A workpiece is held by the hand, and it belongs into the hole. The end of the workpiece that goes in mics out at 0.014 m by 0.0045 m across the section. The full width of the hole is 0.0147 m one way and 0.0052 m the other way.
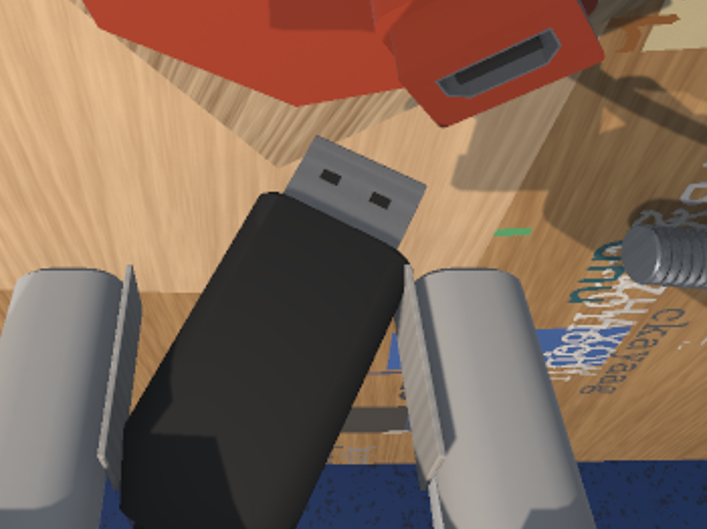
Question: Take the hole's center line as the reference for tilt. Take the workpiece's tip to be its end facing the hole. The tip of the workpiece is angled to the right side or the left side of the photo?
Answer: It is angled to the right side.
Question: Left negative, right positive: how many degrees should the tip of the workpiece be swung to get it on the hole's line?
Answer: -31°
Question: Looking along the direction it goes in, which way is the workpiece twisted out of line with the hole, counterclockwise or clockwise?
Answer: It's twisted 38° clockwise out of line.
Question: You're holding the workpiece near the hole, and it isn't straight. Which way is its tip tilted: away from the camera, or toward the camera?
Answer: toward
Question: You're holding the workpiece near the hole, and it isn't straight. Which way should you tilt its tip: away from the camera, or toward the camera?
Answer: away
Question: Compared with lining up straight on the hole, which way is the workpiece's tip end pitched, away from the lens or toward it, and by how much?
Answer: Toward the lens, 3°
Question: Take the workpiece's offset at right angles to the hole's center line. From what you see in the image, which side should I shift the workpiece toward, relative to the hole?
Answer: The right
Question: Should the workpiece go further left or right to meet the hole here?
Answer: right
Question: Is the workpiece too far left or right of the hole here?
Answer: left
